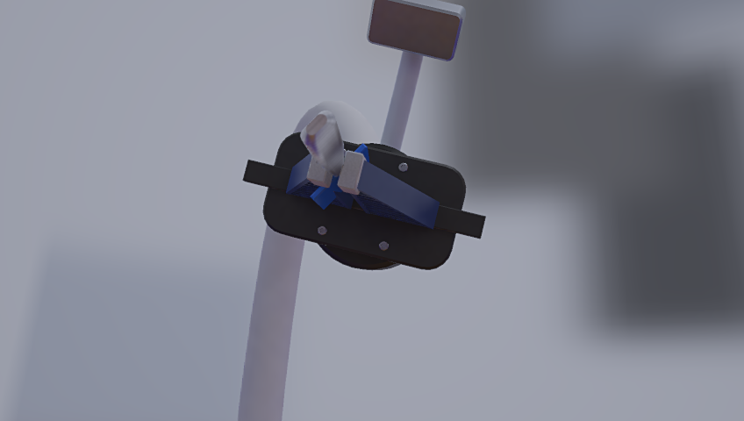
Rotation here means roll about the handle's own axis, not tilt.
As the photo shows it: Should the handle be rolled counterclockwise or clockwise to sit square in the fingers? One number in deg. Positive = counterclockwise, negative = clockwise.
30
